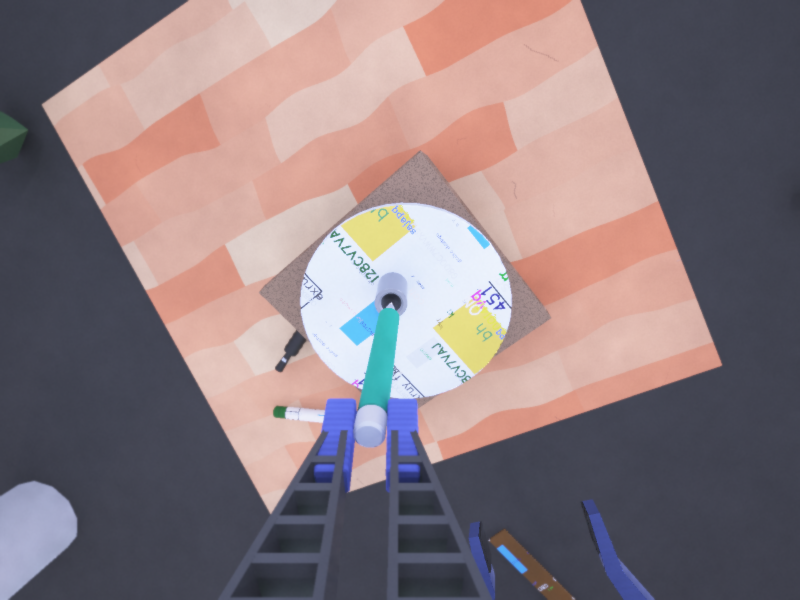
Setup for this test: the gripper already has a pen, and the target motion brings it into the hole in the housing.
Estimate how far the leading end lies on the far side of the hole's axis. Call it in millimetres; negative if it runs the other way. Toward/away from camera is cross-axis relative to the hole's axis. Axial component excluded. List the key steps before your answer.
Leading end at (391, 303), hole at (391, 303)
Gap along the axis ≈ 8.4 mm
Pushed straight in, it lands at (391, 297)
Its miss has a component of 6.5 px nearer to the camera
Scale that way ≈ 1.75 px/mm
Offset = 6.5 / 1.75 = 3.7 mm
So: -3.7
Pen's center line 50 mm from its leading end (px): (383, 352)
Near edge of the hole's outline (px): (391, 294)
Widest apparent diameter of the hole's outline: 21 px
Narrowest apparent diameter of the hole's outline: 19 px
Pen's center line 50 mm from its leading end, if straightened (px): (386, 352)
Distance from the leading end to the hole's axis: 3.7 mm
